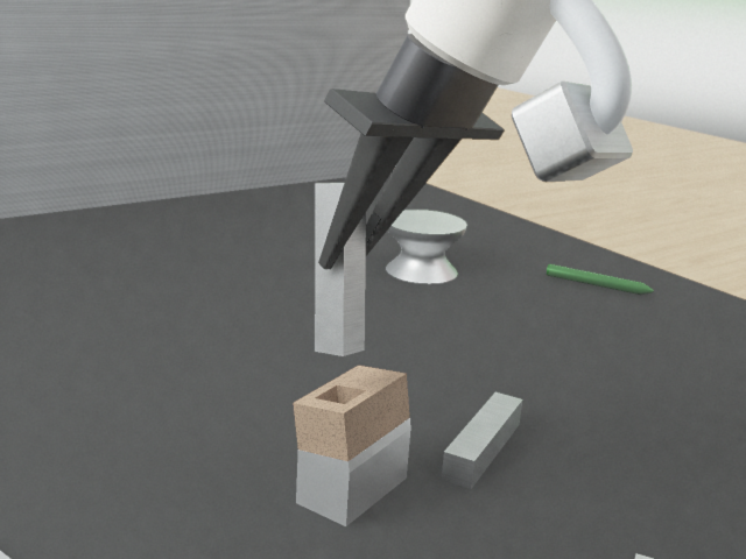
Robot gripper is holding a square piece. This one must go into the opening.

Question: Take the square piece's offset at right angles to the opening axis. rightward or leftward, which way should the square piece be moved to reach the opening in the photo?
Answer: leftward

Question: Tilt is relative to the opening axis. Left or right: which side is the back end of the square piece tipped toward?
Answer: Right

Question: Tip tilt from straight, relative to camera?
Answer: 6° toward the camera.

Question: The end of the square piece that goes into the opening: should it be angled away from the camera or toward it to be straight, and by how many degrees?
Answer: Away from the camera, 6°

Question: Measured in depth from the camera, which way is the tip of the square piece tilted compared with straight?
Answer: Toward the camera
